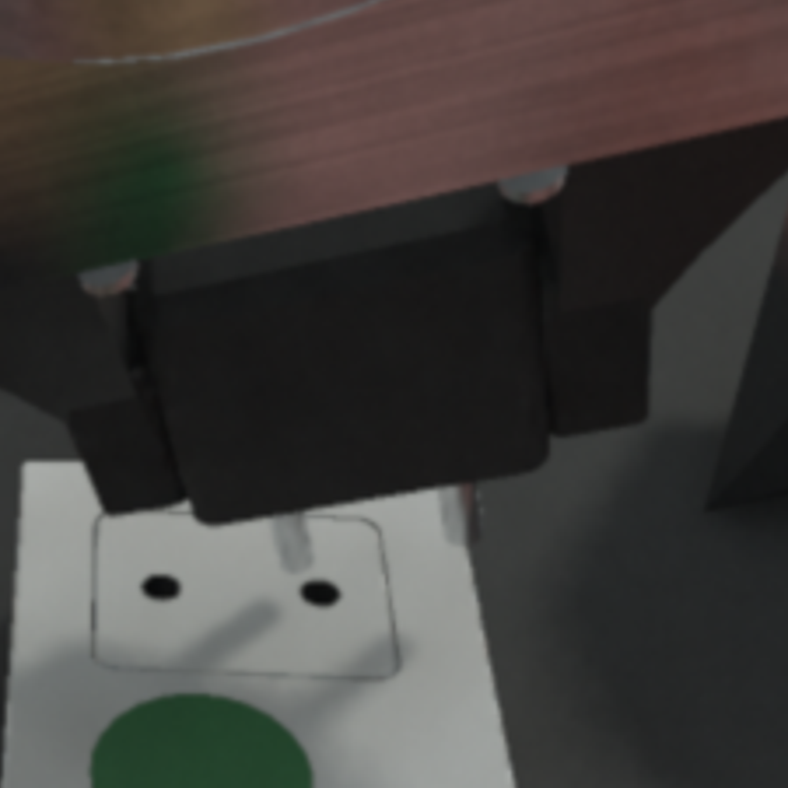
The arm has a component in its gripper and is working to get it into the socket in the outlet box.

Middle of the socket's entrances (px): [240, 590]
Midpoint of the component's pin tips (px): [379, 549]
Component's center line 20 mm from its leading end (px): [357, 427]
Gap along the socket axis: 6.8 mm
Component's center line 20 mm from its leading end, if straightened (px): [409, 413]

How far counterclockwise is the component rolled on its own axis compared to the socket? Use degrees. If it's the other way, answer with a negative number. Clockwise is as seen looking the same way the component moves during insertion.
0

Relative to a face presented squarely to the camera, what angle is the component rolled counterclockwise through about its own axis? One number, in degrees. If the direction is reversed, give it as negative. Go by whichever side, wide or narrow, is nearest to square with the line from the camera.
-2

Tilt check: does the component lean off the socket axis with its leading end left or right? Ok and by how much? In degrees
15° right

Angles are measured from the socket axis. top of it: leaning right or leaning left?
left

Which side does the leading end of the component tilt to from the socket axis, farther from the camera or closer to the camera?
Farther

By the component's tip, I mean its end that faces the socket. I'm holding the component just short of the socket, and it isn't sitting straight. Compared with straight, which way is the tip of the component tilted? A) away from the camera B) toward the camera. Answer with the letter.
A
